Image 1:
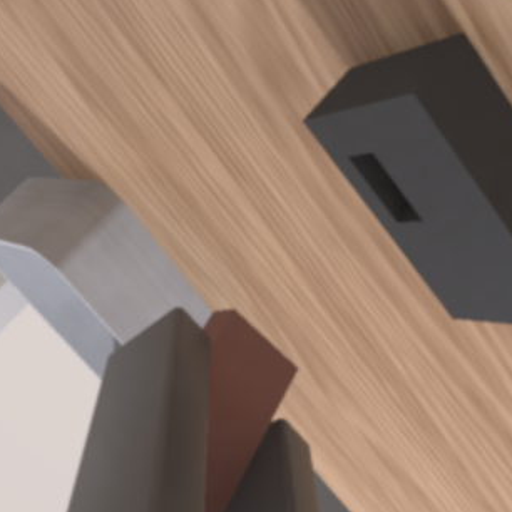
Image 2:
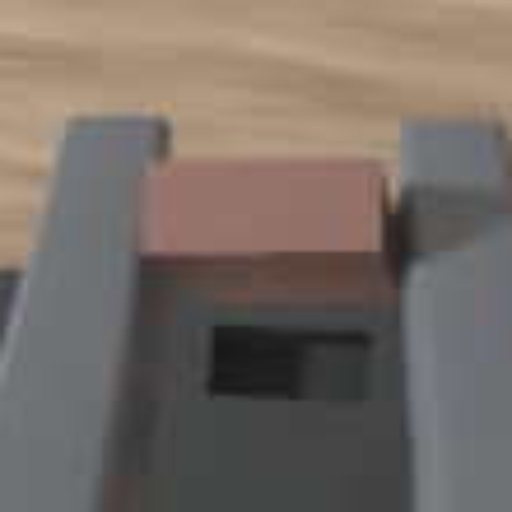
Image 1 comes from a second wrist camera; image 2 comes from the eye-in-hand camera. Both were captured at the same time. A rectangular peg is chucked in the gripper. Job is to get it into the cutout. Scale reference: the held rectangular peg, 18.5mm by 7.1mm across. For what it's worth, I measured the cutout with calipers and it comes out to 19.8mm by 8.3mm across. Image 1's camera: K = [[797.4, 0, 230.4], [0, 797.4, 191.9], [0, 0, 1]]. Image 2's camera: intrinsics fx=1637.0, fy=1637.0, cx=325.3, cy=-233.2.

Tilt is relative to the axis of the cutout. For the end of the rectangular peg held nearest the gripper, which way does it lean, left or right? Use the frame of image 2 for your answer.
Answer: left
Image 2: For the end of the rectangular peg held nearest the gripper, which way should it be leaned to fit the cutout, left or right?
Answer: right
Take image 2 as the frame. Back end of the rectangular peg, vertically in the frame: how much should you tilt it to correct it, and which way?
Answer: 8°, up
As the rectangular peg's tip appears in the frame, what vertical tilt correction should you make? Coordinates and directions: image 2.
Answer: Tip tilted down
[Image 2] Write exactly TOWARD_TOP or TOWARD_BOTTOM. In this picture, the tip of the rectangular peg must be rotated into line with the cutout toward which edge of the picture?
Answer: TOWARD_BOTTOM
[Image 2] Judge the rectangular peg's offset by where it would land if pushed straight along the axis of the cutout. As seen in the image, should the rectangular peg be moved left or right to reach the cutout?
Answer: Left
